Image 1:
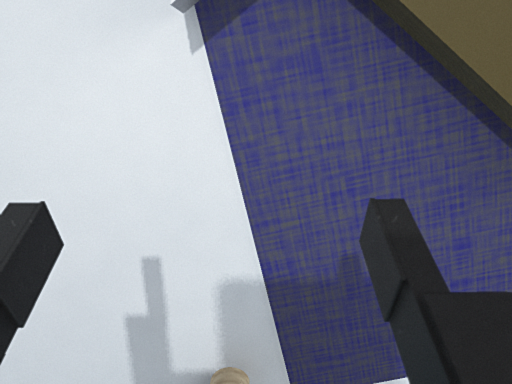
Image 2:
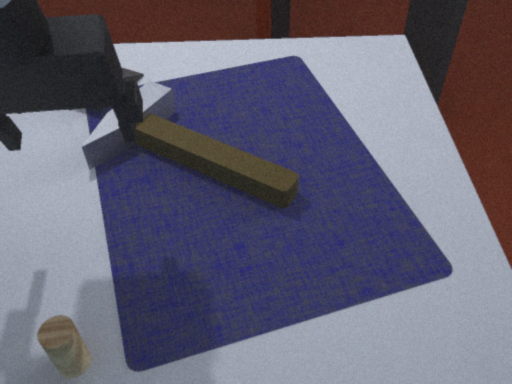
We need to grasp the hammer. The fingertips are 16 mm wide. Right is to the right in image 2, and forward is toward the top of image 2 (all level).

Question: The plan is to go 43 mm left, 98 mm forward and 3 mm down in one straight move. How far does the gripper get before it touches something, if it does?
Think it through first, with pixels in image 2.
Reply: Path of the gripper's tip: [73, 137] to [55, 73]
Height above the table: 90 mm to 86 mm
Nothing is in the way.
Answer: All the way
